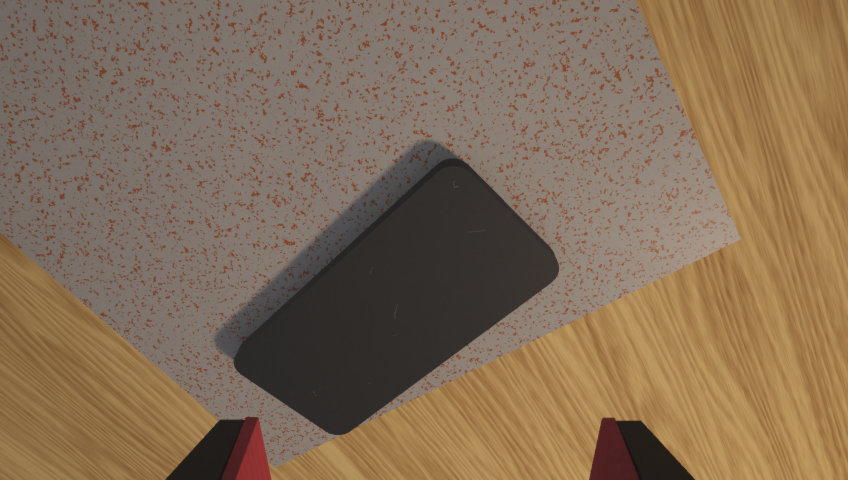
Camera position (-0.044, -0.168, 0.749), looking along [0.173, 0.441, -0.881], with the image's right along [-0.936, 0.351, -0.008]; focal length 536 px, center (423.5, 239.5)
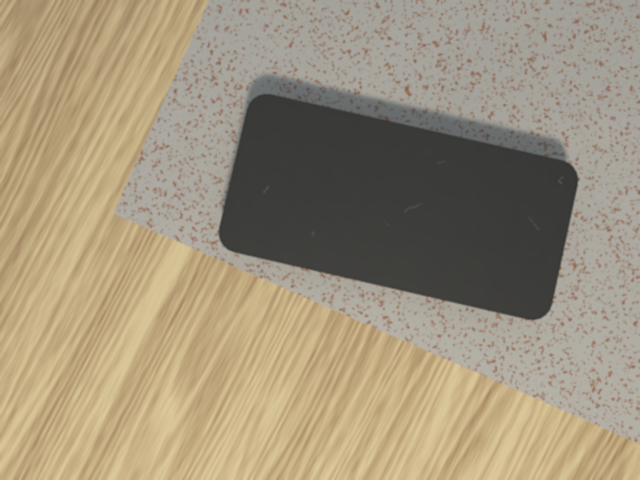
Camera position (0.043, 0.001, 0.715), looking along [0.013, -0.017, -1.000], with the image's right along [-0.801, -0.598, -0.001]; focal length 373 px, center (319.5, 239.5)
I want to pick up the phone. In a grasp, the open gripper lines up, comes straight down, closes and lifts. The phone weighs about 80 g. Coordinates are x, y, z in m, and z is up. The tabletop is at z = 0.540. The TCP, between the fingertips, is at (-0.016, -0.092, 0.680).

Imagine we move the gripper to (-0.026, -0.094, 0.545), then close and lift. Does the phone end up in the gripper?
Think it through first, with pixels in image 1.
Open fingertips: (375, 166) and (526, 165)
Their height above the table: 0.005 m
Way in: clear.
The fingers overlap it by 0.004 m from their tips.
They meet a corner or a slope.
That's too steep for friction to hold.
Answer: No.
